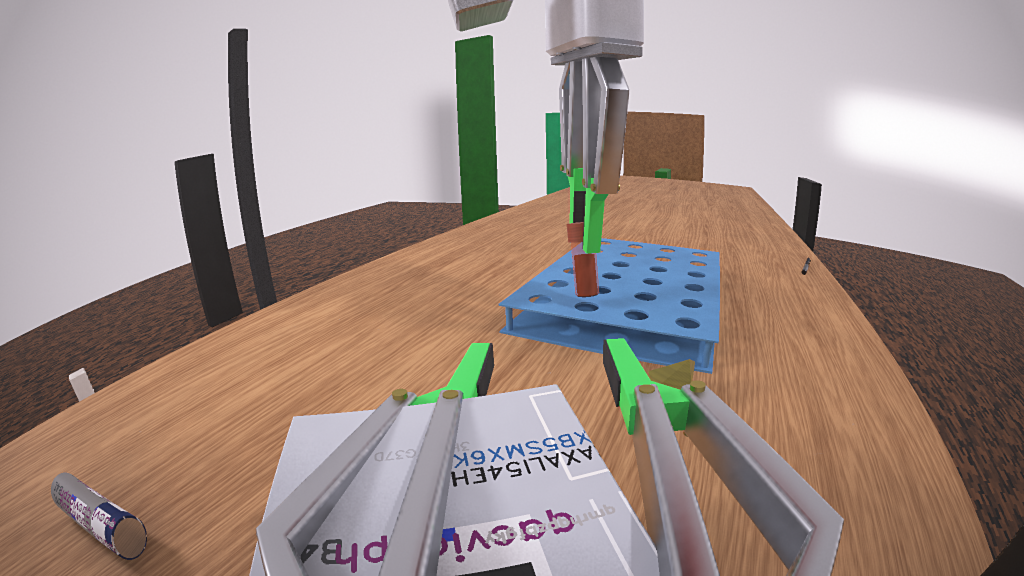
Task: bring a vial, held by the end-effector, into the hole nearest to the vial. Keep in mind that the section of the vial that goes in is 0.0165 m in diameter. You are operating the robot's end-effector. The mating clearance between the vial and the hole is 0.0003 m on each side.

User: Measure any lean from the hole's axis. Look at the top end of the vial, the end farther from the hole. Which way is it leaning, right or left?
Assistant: Left

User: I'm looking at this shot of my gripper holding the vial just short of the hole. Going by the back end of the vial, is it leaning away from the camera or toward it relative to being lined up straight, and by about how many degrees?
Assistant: Away from the camera, 10°
